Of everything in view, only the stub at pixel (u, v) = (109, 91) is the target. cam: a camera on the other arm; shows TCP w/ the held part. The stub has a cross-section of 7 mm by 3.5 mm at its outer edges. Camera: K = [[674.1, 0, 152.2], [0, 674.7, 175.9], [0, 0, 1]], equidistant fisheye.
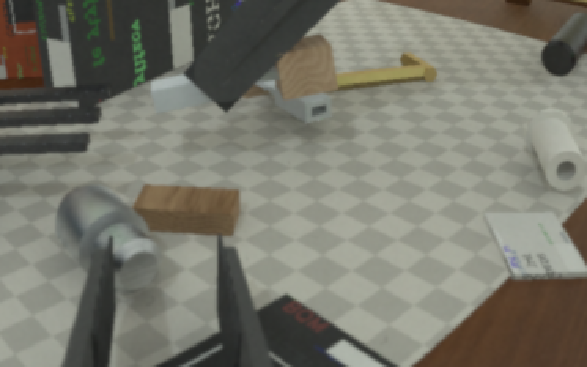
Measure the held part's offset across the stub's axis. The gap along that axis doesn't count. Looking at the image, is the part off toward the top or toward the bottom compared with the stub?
It's off toward the bottom of the image.
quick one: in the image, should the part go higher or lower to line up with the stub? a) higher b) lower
a
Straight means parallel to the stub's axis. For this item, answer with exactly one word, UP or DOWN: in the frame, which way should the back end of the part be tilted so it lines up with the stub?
DOWN
